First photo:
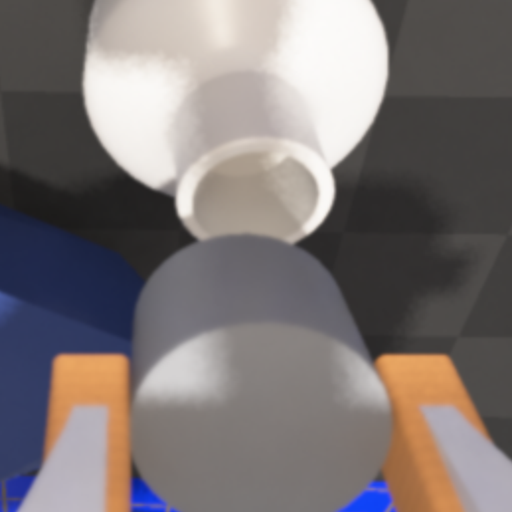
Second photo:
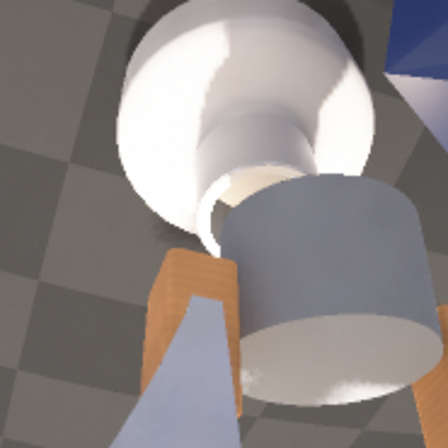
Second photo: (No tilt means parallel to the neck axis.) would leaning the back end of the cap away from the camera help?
no

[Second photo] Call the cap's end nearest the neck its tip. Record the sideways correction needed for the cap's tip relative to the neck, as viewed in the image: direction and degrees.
Left, 8°

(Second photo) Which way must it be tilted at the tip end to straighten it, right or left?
left

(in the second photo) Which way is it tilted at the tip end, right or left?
right

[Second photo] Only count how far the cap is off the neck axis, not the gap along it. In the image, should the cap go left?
Yes

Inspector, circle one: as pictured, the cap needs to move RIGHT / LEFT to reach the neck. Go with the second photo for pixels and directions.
Left

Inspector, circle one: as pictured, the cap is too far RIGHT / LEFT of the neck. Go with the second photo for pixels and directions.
Right

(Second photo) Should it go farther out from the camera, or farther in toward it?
Farther out from the camera, 6 mm.

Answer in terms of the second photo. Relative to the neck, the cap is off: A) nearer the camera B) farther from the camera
A

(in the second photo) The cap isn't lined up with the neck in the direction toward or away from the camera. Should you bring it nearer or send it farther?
Farther
